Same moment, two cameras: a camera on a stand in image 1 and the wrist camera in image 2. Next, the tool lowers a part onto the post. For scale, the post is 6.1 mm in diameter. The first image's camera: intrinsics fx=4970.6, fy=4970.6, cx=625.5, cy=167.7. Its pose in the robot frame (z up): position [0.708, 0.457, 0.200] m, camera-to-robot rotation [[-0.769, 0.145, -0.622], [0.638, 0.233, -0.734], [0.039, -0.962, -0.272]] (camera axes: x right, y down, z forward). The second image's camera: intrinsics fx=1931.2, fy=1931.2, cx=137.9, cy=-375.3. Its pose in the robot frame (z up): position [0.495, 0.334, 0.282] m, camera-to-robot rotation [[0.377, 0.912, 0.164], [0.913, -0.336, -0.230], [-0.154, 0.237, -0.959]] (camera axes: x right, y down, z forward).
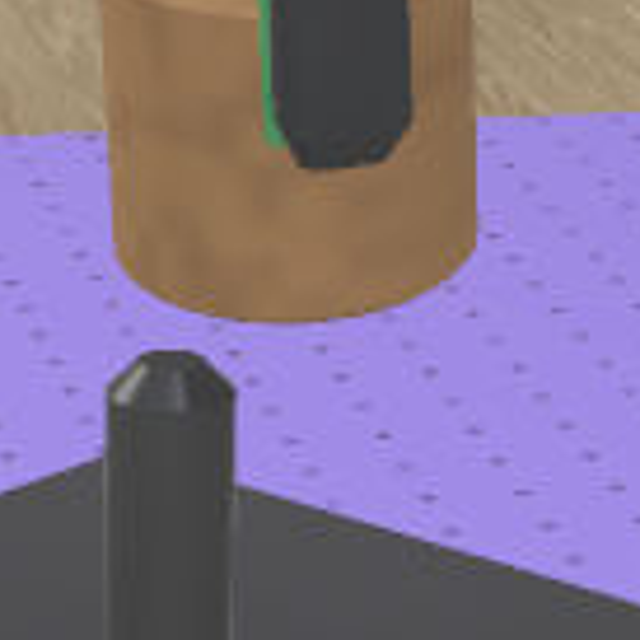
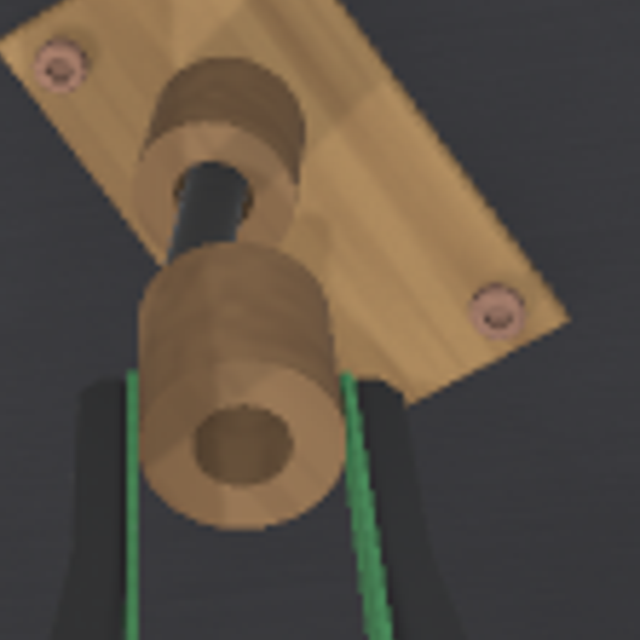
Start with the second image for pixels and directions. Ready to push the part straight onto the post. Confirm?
Not yet. Swing the part's back end 10 degrees to the left and 4 degrees nearer to the camera, pivoting on its leading end. Move the part 4.1 mm to the left and 5.4 mm further from the camera. Then push it straight on.
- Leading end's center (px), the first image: (296, 242)
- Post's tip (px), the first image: (171, 360)
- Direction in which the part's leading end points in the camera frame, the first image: [0.01, 0.90, 0.44]
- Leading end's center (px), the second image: (233, 319)
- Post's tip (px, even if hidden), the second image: (186, 314)
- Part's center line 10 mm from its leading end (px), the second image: (239, 402)
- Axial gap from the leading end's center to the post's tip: 6.9 mm
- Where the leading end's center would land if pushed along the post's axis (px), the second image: (242, 274)
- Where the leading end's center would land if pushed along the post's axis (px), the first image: (293, 387)

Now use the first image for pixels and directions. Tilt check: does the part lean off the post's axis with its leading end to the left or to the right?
Right
